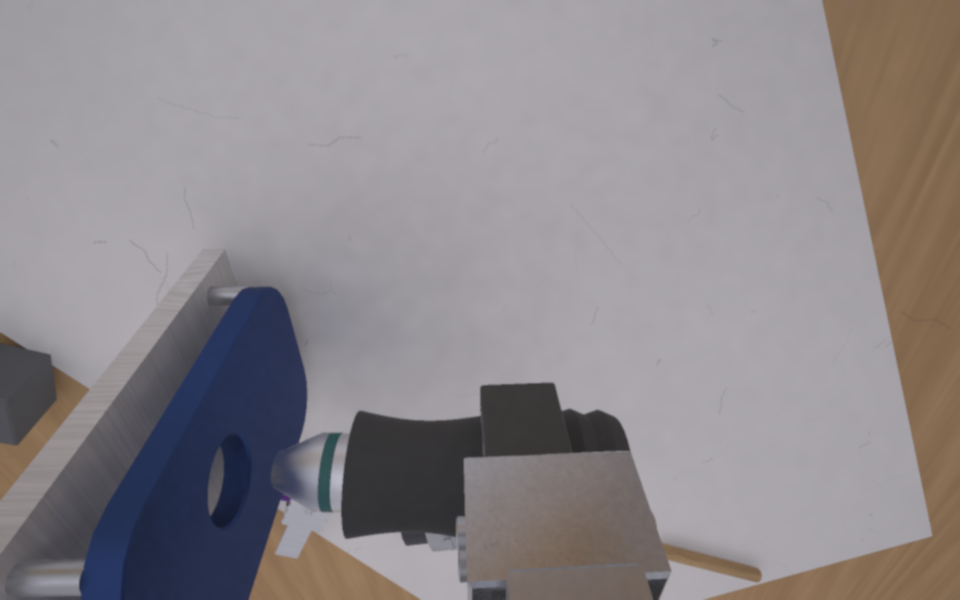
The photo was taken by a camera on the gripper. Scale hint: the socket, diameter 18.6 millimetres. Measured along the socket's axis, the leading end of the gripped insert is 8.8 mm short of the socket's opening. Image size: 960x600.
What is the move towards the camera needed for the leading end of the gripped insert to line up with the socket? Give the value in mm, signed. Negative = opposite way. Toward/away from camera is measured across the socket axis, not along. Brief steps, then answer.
Tip at (277, 469), socket at (231, 479)
Gap along the axis ≈ 8.8 mm
Pushed straight in, it lands at (235, 470)
Its miss has a component of 3.0 px away from the camera
Scale that way ≈ 2.06 px/mm
Offset = 3.0 / 2.06 = 1.5 mm
Final answer: 1.5
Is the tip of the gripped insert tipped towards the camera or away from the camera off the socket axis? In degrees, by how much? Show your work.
Tip at (277, 469)
30 mm back along its center line: (416, 474)
If it were straight, that would be at (416, 467)
The difference has a component of 0.7 px away from the camera
At about 0.47 px/mm, that's 0.7 / 0.47 = 1.5 mm
Its tail end leans asin(1.5 / 30) = 3° that way, so its tip points towards the camera
Final answer: towards, 3°
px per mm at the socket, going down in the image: 5.0
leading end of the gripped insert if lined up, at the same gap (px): (273, 478)
